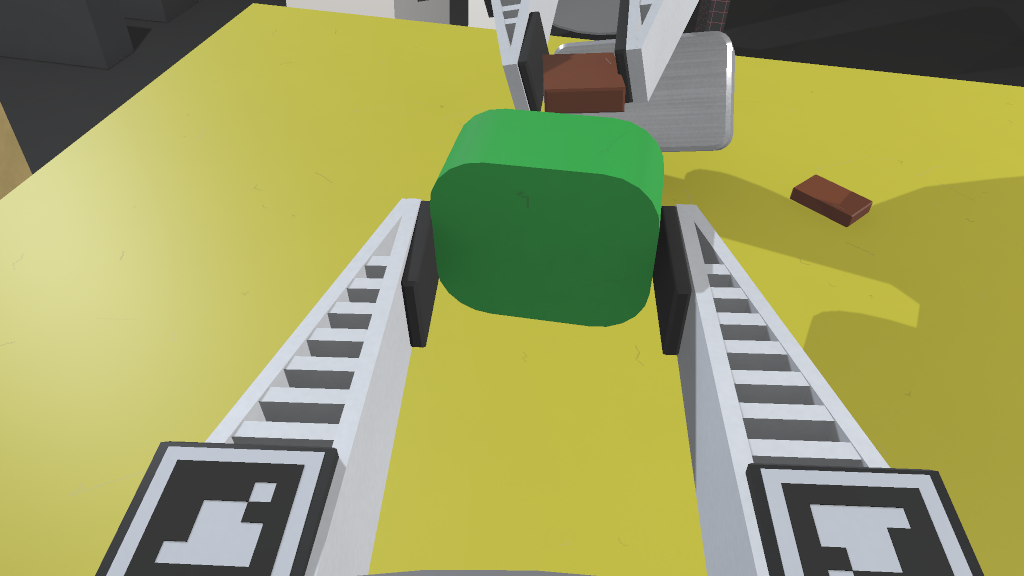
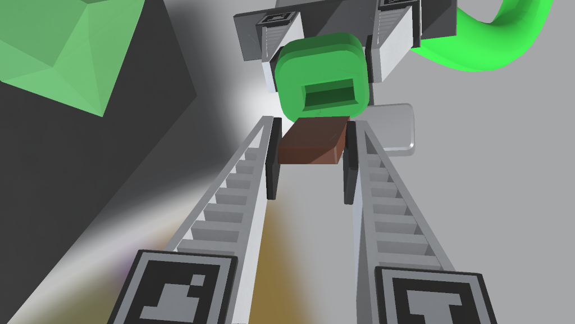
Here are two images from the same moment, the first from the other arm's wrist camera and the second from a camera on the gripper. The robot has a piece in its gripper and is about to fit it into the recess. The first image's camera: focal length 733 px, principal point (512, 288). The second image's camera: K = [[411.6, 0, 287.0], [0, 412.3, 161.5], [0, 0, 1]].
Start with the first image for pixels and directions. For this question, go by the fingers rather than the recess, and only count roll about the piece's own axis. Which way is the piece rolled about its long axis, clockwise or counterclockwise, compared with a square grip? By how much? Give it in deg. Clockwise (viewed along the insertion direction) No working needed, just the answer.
Counterclockwise, 9°

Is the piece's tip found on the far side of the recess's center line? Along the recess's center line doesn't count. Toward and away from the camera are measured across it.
Yes

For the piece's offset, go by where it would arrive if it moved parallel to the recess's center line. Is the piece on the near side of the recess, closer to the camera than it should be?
No

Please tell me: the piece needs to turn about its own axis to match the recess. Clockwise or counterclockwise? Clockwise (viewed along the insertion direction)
Counterclockwise

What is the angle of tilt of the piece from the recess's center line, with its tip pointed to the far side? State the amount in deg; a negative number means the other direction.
-10

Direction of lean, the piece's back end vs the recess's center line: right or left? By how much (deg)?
Left, 9°
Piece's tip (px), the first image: (584, 101)
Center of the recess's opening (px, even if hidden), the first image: (569, 174)
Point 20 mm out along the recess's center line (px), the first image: (585, 110)
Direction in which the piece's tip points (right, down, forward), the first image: [-0.02, 0.55, -0.83]
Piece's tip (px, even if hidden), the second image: (324, 124)
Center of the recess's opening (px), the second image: (328, 94)
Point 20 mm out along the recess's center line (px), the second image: (328, 119)
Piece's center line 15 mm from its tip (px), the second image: (313, 143)
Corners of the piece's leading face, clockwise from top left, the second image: (300, 118), (348, 117), (349, 130), (302, 131)
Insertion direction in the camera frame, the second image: [0.08, -0.52, 0.85]
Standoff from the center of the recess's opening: 27.8 mm
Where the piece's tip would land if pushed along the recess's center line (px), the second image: (324, 87)
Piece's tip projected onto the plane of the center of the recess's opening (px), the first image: (563, 187)

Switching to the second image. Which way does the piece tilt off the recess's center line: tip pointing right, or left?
Right

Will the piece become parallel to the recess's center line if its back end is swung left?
No
